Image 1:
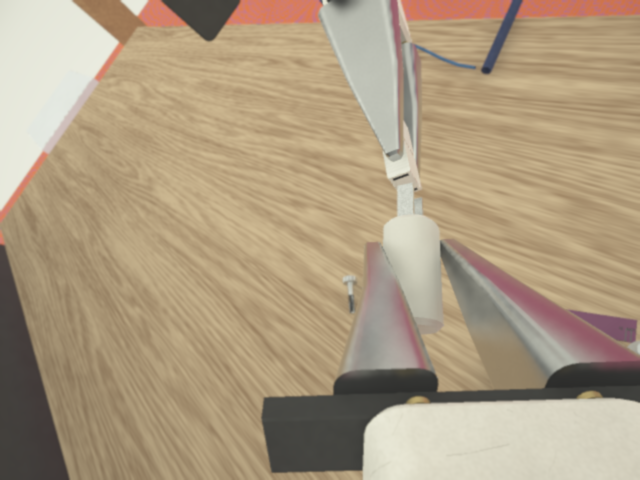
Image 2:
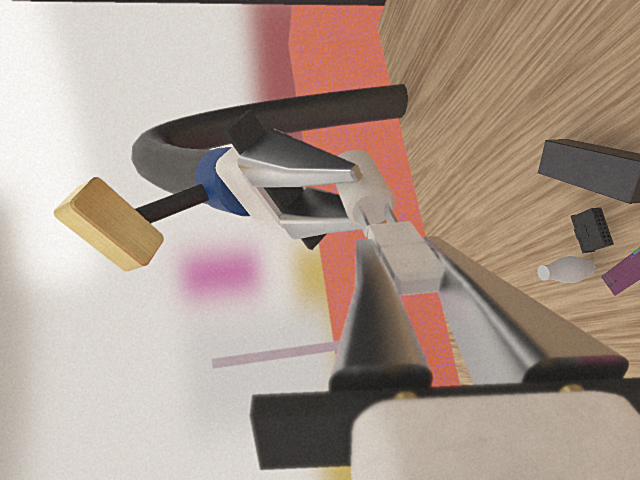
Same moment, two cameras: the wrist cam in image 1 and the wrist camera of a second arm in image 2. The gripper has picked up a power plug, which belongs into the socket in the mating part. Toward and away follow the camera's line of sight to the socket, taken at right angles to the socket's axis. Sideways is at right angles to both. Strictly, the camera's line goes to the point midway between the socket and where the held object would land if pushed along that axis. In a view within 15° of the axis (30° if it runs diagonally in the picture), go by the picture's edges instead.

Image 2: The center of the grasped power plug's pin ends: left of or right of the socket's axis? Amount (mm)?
left, 2 mm
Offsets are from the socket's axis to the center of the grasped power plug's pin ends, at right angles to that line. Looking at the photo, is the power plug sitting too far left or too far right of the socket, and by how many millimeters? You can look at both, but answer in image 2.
Too far left, 2 mm
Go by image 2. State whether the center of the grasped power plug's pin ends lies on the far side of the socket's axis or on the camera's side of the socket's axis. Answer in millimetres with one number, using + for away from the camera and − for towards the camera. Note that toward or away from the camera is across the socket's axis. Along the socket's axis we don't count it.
+1
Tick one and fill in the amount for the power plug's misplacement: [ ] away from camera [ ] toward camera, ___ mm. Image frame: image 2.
Away from camera, 1 mm
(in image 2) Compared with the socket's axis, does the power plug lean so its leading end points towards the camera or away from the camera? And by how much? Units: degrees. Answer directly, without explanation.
away, 9°
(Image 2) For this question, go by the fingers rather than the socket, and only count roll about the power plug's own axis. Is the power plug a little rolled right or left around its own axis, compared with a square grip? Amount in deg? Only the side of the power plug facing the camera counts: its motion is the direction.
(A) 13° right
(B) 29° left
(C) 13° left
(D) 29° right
D
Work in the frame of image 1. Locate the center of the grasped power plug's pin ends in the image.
[410, 192]
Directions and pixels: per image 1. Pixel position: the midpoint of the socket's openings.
[405, 184]
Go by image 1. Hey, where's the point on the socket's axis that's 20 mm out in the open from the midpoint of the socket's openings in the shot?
[414, 225]
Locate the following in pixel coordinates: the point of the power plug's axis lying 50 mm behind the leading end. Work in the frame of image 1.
[412, 309]
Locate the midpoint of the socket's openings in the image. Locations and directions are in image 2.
[388, 232]
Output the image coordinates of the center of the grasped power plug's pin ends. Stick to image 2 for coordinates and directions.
[382, 230]
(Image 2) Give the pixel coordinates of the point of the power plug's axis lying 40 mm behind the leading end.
[359, 182]
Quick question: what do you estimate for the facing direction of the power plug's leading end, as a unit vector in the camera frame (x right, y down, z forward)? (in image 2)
[0.16, 0.64, -0.75]
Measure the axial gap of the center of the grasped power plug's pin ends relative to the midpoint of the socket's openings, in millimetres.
5 mm
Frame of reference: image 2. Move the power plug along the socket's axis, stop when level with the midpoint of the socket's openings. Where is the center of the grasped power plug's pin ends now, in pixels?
[385, 236]
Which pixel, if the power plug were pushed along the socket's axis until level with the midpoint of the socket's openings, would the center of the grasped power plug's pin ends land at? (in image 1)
[408, 181]
